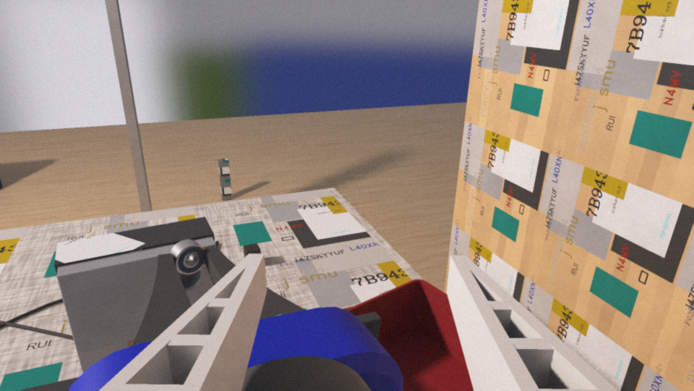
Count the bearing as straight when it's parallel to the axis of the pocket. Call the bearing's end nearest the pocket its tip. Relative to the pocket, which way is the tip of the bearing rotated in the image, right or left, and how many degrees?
Left, 13 degrees
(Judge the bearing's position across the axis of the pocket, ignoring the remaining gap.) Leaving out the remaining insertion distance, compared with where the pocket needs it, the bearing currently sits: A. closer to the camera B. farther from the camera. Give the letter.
A
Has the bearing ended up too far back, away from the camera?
No
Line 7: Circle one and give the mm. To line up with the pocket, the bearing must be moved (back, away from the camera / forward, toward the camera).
Back, away from the camera, 14 mm
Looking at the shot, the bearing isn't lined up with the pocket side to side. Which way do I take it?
Left
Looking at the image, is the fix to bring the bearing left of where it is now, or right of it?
The fix is to bring it left.
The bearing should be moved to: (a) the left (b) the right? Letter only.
a
